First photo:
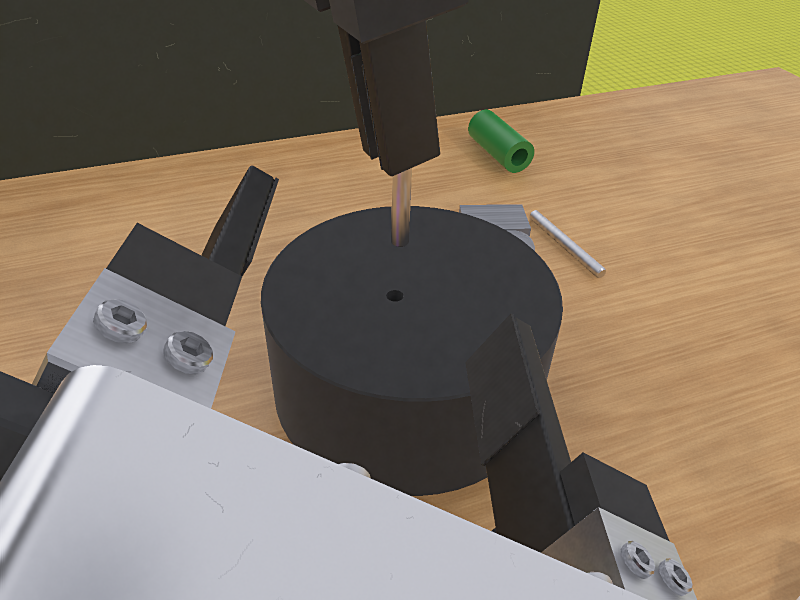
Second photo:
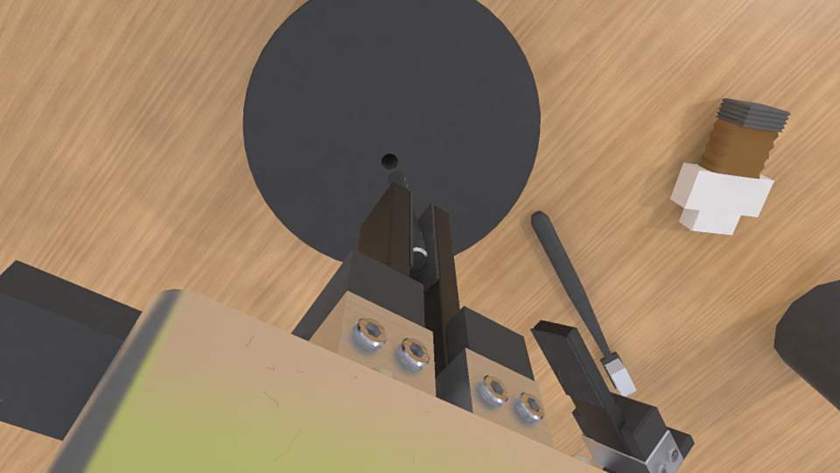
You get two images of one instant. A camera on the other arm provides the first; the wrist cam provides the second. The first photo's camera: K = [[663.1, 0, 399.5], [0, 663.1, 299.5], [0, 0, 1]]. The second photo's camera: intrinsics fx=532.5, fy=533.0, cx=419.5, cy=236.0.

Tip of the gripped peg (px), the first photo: (399, 242)
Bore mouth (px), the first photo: (395, 295)
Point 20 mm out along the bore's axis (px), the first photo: (396, 251)
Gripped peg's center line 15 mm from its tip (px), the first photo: (401, 205)
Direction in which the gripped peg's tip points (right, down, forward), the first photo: [-0.03, 0.76, 0.65]
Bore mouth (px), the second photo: (389, 161)
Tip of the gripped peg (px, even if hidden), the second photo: (396, 178)
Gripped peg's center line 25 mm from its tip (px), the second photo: (402, 206)
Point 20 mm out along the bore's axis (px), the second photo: (393, 178)
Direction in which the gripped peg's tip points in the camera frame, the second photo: [-0.12, -0.42, 0.90]
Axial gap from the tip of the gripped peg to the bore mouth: 23 mm
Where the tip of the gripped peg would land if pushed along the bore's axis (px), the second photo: (391, 158)
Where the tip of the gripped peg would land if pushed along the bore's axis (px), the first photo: (398, 294)
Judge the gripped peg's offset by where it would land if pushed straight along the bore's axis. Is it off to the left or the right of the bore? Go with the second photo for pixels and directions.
right
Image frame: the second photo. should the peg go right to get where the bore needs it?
no
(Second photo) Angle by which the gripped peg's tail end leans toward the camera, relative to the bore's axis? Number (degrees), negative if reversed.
0
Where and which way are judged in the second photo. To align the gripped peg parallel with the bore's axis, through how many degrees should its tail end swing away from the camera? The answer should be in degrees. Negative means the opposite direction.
0
